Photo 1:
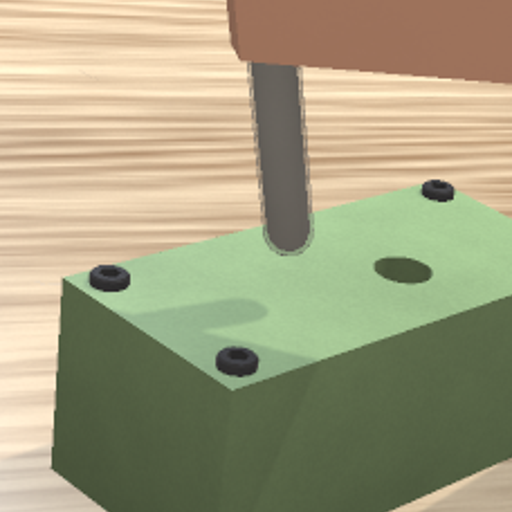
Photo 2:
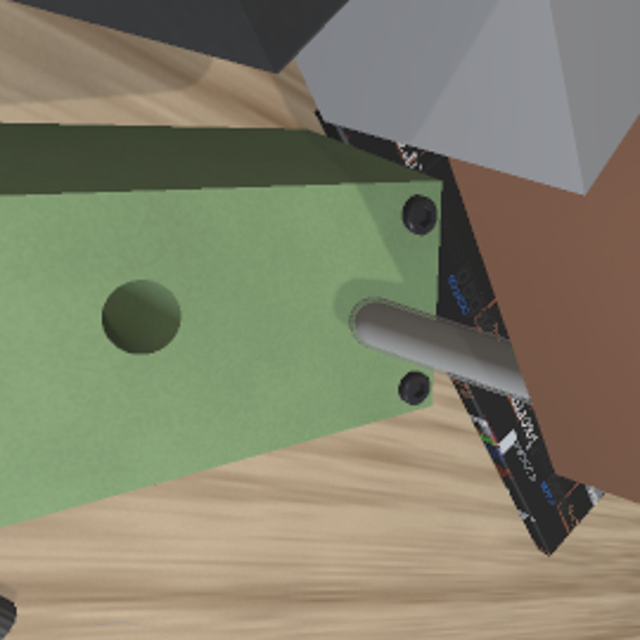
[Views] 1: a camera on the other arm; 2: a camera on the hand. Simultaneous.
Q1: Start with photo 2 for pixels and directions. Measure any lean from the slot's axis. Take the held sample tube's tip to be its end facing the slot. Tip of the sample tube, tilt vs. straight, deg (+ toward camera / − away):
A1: 11.2°

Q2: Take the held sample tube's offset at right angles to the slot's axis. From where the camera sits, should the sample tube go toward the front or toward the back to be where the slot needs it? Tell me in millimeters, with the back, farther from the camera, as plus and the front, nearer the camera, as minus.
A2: -24 mm

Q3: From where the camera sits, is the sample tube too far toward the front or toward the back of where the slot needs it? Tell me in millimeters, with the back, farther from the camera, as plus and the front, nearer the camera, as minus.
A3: +24 mm

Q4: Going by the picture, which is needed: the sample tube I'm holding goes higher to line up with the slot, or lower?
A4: lower

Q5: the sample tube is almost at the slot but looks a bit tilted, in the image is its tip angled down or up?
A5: its tip is angled down.

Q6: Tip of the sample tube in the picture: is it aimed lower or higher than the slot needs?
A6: lower

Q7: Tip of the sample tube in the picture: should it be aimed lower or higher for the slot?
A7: higher
